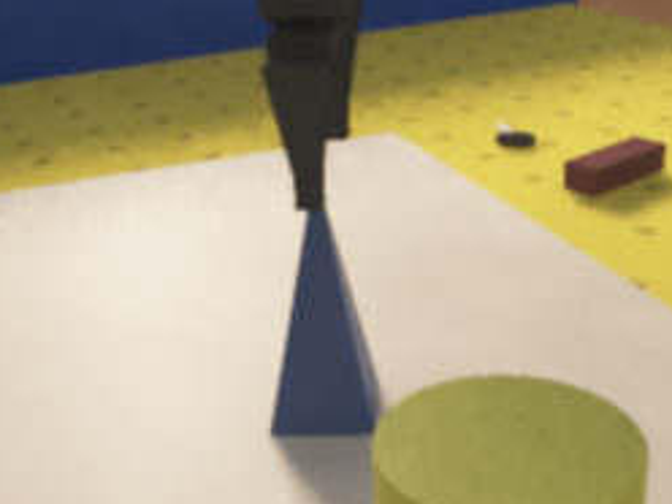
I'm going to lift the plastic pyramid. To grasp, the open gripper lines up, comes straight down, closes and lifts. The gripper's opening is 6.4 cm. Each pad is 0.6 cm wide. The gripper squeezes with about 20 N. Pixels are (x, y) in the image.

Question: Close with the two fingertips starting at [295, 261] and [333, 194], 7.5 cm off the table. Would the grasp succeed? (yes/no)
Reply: yes
